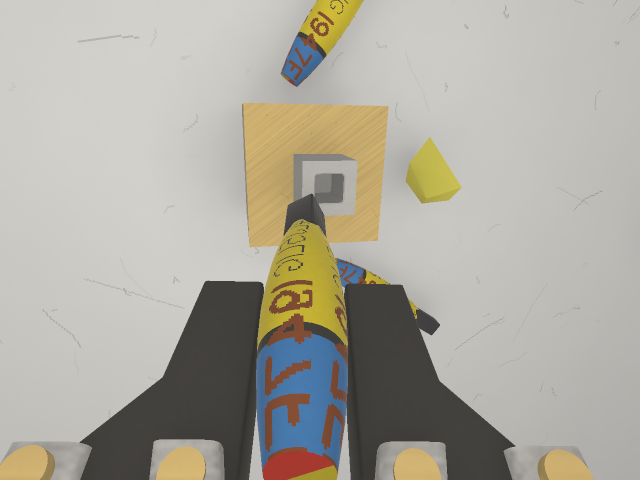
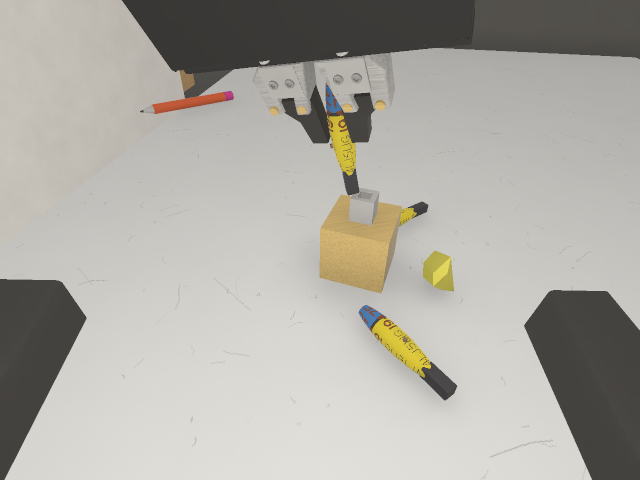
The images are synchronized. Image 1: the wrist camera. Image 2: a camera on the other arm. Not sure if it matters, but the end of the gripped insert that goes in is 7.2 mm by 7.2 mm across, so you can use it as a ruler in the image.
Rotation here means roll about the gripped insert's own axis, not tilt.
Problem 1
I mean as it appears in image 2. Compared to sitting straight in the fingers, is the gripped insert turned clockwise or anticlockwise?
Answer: anticlockwise
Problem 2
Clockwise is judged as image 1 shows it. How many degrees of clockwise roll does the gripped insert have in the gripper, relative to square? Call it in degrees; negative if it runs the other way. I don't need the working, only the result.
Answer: -29
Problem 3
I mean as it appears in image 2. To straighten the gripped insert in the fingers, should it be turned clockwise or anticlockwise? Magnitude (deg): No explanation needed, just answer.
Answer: 29° clockwise
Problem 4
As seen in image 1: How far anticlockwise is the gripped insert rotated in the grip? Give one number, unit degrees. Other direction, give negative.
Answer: 29
